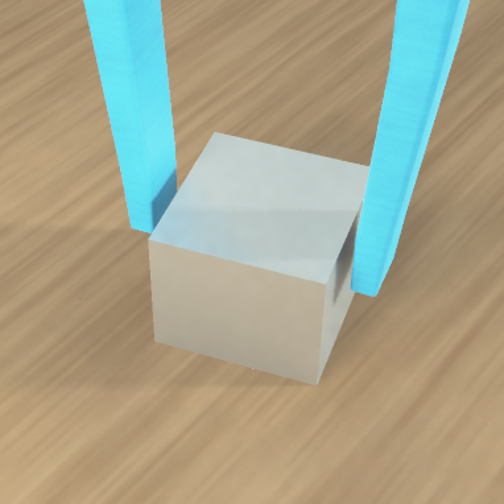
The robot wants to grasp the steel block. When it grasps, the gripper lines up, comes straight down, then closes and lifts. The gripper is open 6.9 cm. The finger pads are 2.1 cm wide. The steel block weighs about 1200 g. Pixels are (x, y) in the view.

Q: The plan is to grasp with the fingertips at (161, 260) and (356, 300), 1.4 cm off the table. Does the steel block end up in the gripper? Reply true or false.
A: true
